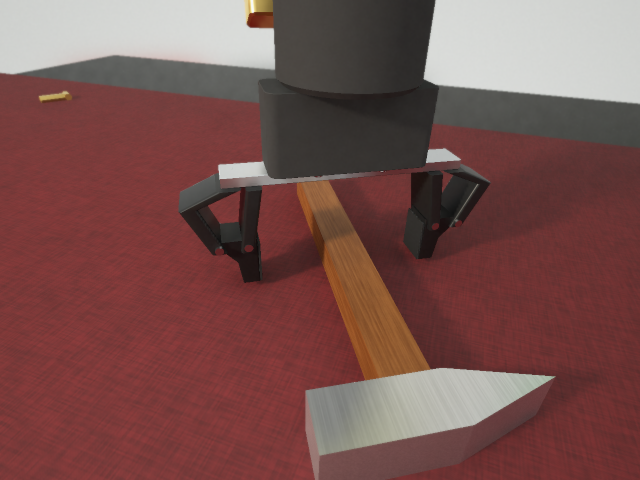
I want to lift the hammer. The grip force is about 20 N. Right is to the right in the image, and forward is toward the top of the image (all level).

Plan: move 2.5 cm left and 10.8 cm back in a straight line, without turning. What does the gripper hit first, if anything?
The hammer
